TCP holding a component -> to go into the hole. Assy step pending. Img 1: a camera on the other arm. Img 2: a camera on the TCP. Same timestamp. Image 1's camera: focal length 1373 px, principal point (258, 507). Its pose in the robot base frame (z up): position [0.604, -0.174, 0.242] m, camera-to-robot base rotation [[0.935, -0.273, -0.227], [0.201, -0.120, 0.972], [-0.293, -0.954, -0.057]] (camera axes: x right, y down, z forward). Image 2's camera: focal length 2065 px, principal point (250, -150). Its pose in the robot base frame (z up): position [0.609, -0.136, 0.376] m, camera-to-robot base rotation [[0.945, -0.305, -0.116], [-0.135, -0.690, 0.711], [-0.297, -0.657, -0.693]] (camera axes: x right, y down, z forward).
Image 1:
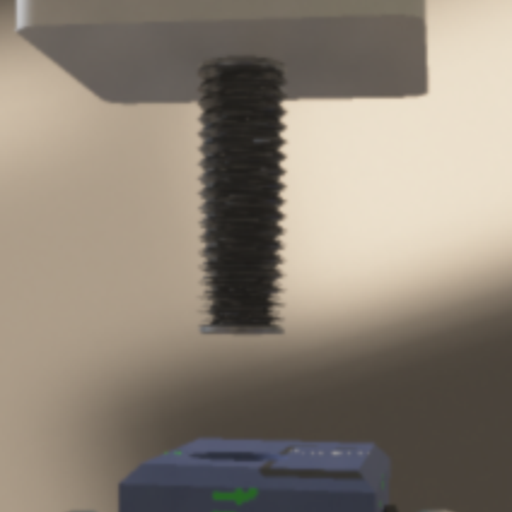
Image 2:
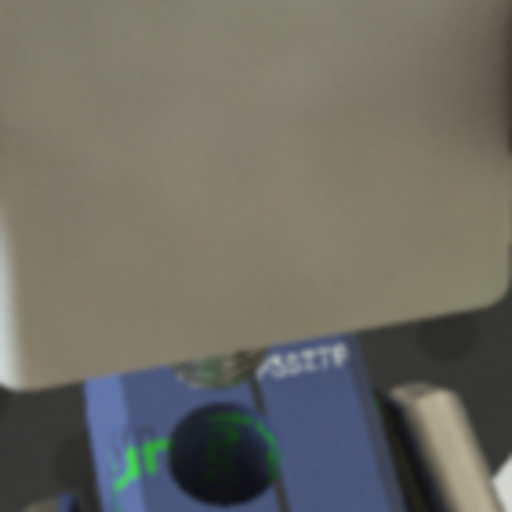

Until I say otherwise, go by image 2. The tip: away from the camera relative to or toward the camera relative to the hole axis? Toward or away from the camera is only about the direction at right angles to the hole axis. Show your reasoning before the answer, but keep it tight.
Image 2: tip at (215, 345), hole at (224, 453)
Image 1: tip at (242, 333), hole at (238, 456)
Let g be the gap along the axis, d the offset away from image 2's camera, and s the offset to the right in image 2
s ≈ -0.8 mm
In image 2 it looks 7.4 mm out along the axis: 0.5 g + 0.87 d = 7.4
In image 1 it looks 10.9 mm out along the axis: 1.0 g + 0.08 d - 0.03 s = 10.9
Solving: g = 10.7 mm, d = 2.4 mm
Final answer: away

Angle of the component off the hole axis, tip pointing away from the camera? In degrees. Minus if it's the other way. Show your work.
If it were straight, the component would be seen about 33° from end-on
It's seen about 34° from end-on
Its back end leans 34 - 33 = 1° away from the camera, so its tip points toward the camera
Final answer: -1
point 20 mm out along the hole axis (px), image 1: (242, 225)
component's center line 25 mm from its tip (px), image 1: (242, 44)
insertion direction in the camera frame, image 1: [-0.02, 0.99, 0.13]
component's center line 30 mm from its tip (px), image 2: (208, 69)
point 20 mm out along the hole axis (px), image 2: (227, 300)
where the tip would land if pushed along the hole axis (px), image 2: (214, 424)
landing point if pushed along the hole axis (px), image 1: (239, 453)

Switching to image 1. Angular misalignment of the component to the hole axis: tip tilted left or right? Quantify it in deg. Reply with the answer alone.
right, 1°
